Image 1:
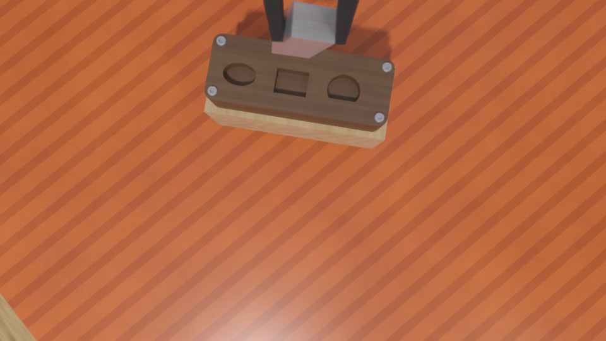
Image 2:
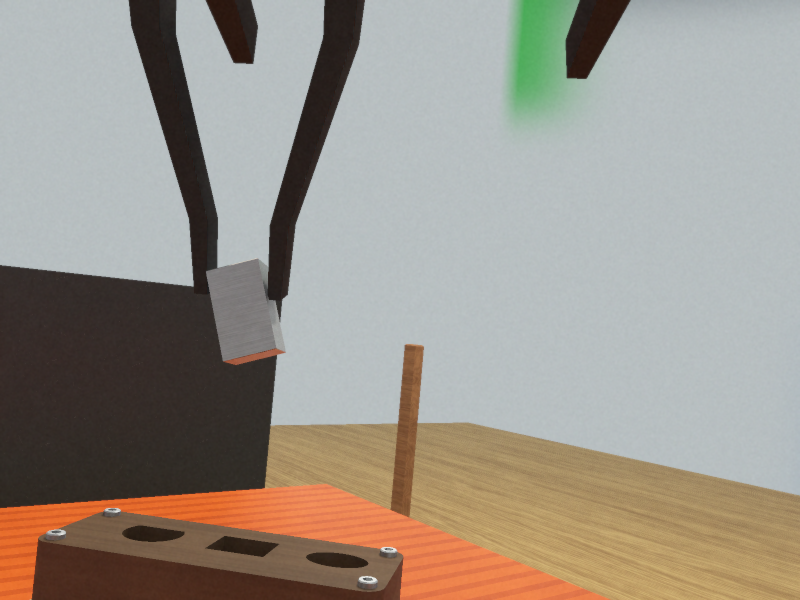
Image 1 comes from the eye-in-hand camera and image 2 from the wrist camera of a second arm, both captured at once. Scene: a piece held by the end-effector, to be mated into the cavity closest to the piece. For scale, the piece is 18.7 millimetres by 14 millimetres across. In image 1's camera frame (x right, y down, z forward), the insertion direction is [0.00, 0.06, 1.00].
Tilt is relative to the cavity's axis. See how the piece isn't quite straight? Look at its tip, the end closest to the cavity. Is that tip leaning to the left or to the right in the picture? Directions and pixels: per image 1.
Left
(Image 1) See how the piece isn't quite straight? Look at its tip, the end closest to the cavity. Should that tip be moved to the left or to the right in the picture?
Right
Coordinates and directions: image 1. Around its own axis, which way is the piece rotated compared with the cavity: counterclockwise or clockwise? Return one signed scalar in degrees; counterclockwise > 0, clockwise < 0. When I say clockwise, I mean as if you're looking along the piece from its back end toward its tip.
7
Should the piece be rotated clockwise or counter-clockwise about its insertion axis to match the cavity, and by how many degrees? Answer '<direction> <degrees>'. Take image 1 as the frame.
clockwise 7
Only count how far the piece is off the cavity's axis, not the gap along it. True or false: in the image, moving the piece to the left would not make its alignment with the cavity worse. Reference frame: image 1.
True
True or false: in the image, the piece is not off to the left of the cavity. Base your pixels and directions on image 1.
True
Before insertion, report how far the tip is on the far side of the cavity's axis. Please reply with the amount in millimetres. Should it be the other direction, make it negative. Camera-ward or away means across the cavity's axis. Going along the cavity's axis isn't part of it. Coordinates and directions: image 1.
1.5
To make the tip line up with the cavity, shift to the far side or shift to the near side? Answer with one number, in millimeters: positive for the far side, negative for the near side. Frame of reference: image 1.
-1.5
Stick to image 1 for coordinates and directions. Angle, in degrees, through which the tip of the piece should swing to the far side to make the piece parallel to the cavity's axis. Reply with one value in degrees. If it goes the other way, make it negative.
-9
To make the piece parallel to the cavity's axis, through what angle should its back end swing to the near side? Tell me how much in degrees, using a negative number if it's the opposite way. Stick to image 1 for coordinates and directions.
-9
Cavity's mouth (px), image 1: x=291, y=82
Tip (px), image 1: x=291, y=40
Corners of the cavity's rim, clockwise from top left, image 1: x=277, y=67, x=309, y=72, x=305, y=97, x=273, y=92
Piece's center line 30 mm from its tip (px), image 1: x=312, y=23
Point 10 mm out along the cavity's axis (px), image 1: x=291, y=77
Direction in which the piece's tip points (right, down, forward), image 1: [-0.32, -0.08, 0.95]
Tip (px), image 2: x=255, y=357
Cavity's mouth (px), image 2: x=243, y=546
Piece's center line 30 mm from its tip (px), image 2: x=239, y=274
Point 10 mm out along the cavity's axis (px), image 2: x=245, y=516
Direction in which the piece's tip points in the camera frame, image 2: [0.23, 0.96, -0.18]
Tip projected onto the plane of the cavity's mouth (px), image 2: x=237, y=547
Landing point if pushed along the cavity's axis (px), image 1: x=294, y=79
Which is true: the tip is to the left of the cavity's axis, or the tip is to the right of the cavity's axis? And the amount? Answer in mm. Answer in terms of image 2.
Left, 1.9 mm
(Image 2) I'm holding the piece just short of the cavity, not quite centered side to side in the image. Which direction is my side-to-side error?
Leftward.
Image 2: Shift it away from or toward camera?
Away
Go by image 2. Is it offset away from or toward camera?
Toward
